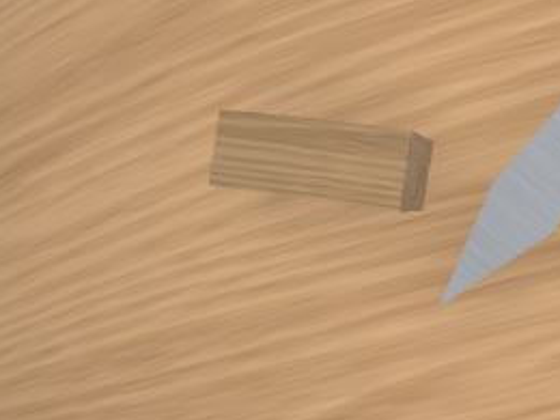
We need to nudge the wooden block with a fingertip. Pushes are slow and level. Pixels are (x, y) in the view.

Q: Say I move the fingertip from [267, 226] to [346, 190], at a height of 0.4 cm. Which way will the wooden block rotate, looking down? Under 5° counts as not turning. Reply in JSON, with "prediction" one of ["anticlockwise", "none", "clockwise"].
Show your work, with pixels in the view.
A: In the view, it goes mostly right.
The center of mass is at [323, 161]. Projected to the push's height, it's at [336, 163].
The push's line passes below the center of mass.
Pushing right, below the center of mass, turns it counterclockwise.
Answer: {"prediction": "anticlockwise"}
